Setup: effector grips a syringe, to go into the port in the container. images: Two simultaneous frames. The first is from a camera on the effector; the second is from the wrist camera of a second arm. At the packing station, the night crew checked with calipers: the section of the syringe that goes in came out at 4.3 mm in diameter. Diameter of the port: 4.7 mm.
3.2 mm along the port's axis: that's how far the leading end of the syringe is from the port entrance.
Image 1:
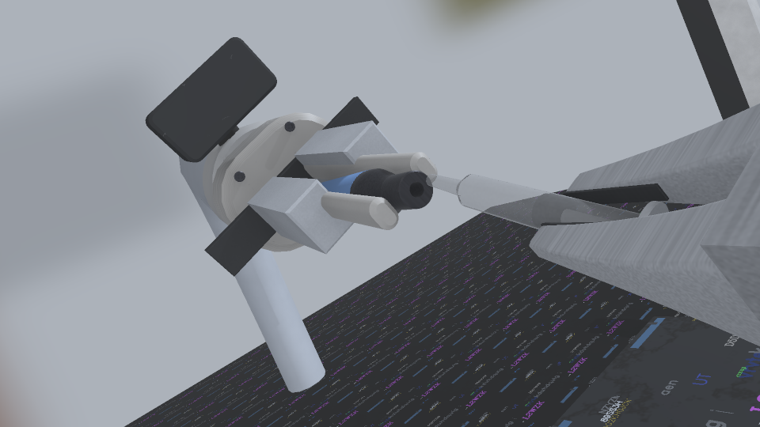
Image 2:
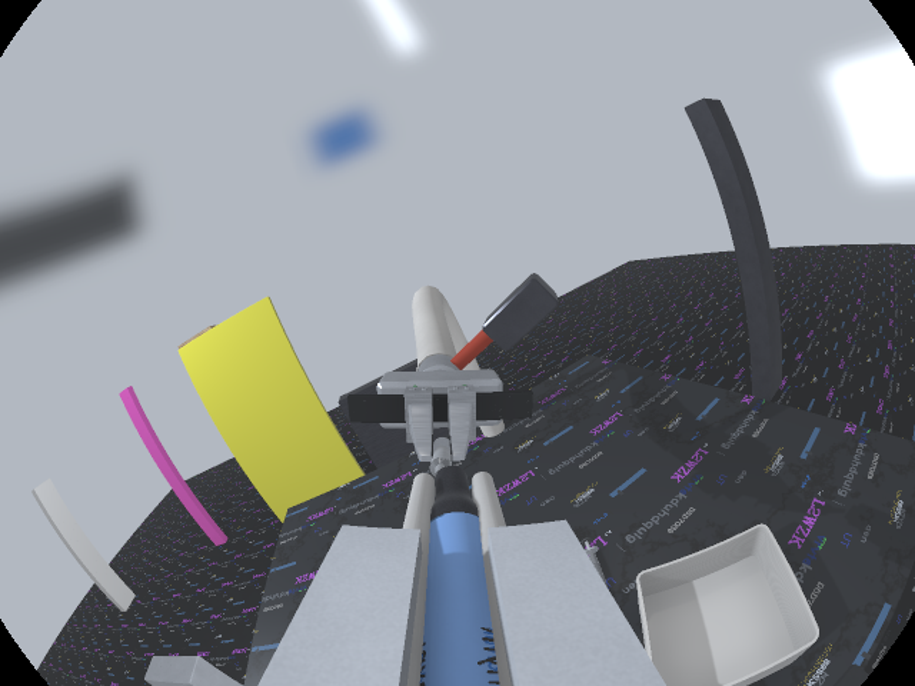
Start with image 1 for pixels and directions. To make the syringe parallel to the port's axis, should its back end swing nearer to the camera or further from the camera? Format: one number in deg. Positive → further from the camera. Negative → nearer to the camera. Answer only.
-12.1
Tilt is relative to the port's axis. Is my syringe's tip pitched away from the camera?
No.
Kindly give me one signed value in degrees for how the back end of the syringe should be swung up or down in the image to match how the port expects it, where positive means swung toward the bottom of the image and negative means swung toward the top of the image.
-17.1°
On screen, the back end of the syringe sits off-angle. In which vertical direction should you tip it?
Up
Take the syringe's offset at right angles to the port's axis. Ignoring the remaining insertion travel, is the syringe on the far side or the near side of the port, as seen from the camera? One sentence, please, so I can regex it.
It is on the far side.
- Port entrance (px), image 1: (416, 189)
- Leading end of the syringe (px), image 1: (430, 179)
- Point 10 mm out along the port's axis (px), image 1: (433, 187)
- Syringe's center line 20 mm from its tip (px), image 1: (482, 194)
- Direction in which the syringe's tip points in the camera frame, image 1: [-0.59, -0.22, 0.78]
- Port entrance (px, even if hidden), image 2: (451, 478)
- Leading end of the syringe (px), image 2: (440, 474)
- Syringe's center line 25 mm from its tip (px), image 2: (441, 464)
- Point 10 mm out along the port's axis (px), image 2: (450, 464)
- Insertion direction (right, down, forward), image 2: [0.05, 0.14, -0.99]
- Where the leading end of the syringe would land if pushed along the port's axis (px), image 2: (440, 479)
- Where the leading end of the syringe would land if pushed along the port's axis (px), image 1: (425, 180)
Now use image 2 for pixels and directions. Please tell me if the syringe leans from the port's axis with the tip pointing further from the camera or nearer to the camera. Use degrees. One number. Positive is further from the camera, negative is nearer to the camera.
-20.8
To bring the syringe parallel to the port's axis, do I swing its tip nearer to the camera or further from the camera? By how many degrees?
20.8 deg further
